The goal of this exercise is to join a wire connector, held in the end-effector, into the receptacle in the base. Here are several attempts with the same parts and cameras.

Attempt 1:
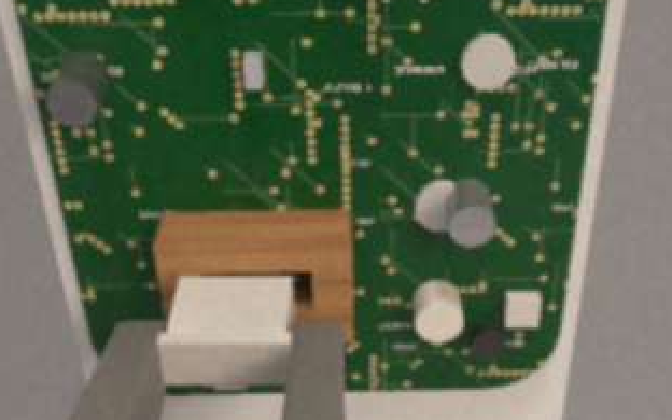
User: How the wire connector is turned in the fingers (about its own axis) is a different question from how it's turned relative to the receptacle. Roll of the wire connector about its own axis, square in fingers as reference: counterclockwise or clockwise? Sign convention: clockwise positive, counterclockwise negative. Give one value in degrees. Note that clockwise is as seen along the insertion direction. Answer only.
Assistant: 0

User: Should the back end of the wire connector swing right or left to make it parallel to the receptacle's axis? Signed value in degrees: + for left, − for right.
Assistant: -1

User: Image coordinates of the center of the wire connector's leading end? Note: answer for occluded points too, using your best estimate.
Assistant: x=238, y=294

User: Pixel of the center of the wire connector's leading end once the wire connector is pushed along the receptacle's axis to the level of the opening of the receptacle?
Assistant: x=238, y=292

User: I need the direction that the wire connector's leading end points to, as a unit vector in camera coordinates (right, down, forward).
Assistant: [0.00, -0.67, 0.74]

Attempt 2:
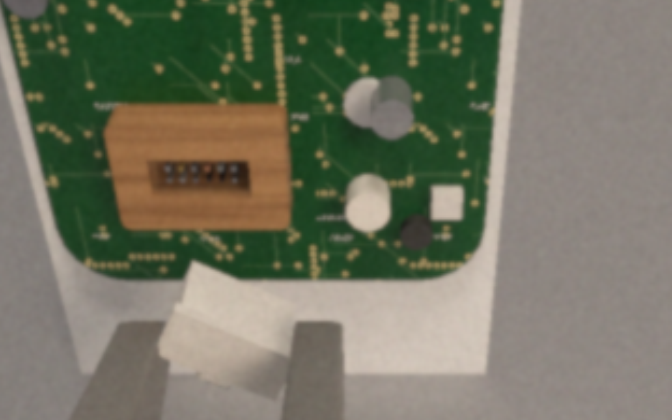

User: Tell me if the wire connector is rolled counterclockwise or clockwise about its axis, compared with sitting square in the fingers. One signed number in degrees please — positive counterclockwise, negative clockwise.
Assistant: -27

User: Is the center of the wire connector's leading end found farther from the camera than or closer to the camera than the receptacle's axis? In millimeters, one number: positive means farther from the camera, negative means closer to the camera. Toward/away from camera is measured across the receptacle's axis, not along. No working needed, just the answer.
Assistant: +2.7

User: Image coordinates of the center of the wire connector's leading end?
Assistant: x=235, y=300

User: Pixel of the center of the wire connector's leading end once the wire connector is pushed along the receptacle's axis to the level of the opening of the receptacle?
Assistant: x=251, y=206

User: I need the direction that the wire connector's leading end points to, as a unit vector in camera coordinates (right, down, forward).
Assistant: [-0.03, -0.55, 0.83]

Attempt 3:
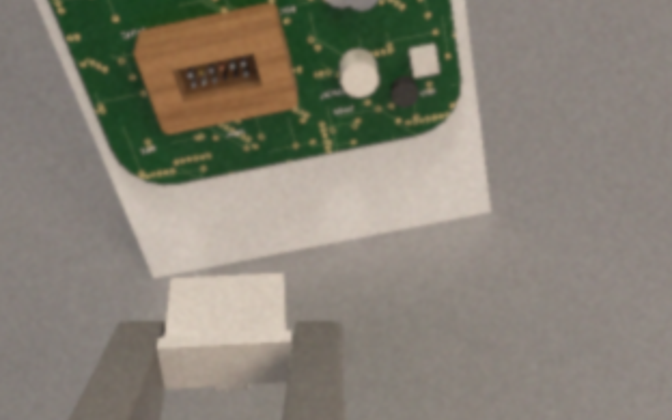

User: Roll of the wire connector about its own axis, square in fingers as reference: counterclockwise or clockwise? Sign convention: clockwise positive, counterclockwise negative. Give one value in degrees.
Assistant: 0

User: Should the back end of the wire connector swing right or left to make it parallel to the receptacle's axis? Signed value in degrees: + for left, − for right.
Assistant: 0

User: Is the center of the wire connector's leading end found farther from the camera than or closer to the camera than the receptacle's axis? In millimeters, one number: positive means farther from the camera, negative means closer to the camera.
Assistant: -2.4

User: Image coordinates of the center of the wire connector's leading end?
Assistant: x=229, y=293

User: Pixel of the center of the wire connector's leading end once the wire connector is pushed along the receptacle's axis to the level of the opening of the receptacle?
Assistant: x=237, y=68

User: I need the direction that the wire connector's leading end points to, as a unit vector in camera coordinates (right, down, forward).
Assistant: [-0.08, -0.69, 0.72]

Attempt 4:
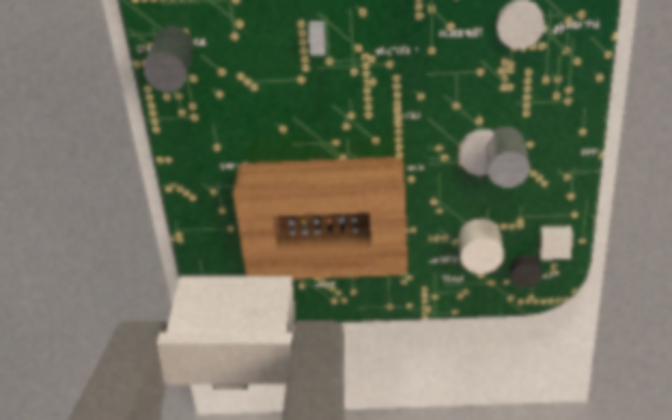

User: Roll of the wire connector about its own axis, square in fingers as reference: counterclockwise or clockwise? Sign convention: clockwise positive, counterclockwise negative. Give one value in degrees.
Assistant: 0

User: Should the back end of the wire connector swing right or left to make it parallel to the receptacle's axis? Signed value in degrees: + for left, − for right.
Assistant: 0

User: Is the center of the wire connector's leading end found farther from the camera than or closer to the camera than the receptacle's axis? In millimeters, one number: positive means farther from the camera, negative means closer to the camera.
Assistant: -4.5

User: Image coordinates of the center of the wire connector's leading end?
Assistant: x=238, y=294

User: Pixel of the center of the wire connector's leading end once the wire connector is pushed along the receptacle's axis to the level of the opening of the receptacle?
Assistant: x=253, y=198

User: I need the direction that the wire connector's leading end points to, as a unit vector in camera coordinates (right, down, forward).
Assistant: [0.00, -0.67, 0.74]
